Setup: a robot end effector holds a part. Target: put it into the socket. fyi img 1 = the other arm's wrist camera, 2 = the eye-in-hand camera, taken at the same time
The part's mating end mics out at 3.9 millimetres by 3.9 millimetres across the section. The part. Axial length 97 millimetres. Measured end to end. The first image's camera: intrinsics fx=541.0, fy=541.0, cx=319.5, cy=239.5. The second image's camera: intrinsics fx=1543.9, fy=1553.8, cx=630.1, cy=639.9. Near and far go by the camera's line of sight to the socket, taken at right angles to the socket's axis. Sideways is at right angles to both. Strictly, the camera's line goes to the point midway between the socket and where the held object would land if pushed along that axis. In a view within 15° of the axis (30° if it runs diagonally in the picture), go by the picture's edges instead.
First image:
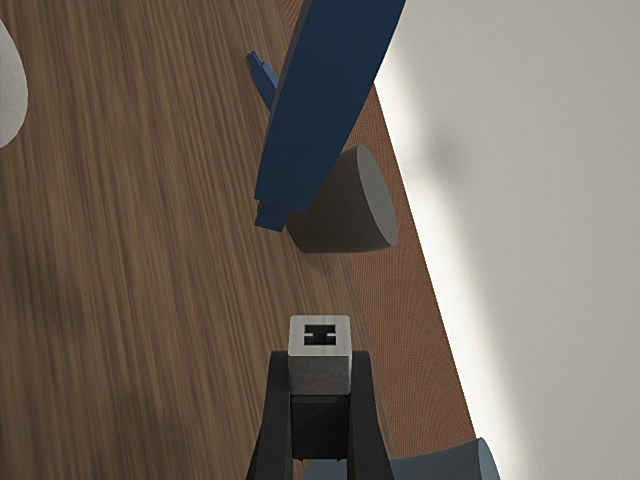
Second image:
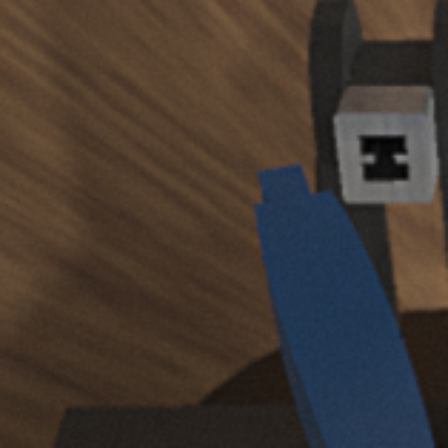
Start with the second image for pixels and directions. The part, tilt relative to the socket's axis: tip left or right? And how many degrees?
24 deg left
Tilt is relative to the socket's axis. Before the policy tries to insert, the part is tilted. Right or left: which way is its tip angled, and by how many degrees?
Left, 24 degrees
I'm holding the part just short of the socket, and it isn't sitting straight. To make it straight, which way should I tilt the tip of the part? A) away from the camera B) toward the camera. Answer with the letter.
A
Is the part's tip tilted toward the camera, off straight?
Yes.
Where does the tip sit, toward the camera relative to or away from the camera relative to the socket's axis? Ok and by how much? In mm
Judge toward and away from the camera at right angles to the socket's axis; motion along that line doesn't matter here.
1 mm toward
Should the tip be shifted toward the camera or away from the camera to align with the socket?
away
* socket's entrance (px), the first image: (319, 334)
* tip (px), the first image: (269, 219)
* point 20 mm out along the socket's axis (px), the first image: (319, 215)
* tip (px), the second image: (281, 184)
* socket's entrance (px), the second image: (384, 158)
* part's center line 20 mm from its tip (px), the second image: (335, 337)
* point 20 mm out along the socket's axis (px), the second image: (362, 244)
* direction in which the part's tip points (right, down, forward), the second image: [-0.34, -0.78, 0.53]
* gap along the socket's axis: 17 mm
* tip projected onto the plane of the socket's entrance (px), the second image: (307, 115)
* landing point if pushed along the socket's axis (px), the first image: (274, 316)
